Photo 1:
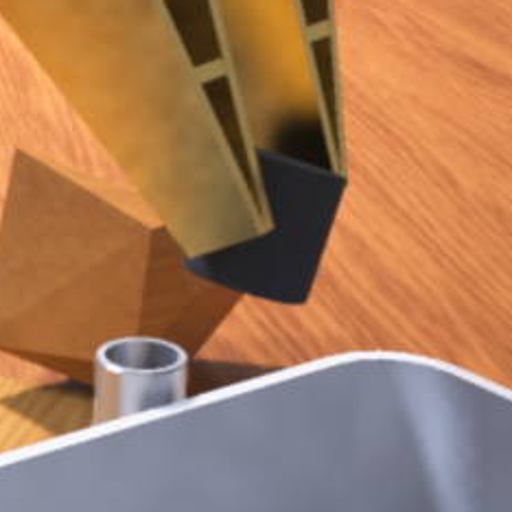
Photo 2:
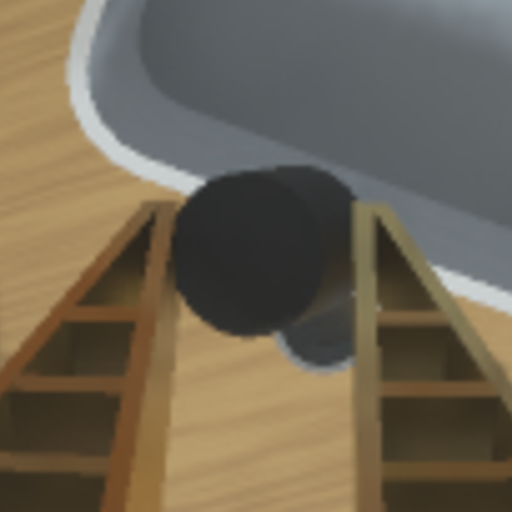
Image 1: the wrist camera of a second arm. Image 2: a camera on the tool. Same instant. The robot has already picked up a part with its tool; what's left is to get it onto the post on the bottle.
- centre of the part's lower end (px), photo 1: x=244, y=284
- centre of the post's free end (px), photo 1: x=141, y=354
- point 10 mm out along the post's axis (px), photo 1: x=144, y=289
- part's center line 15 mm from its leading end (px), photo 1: x=278, y=178
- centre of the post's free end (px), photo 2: x=323, y=325
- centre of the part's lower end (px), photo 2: x=298, y=240
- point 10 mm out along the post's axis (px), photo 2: x=322, y=348
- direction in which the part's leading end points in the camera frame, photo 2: [0.32, -0.01, 0.95]
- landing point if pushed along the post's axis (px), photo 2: x=302, y=217
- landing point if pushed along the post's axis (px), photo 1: x=238, y=372
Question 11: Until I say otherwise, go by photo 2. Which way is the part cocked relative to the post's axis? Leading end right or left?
right
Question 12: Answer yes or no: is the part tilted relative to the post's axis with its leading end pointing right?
yes
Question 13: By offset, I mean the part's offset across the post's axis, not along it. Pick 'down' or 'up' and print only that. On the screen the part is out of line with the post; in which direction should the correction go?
down
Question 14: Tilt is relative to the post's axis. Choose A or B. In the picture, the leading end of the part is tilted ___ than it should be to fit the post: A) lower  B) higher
A
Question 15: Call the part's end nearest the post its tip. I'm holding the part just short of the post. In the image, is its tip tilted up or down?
Down
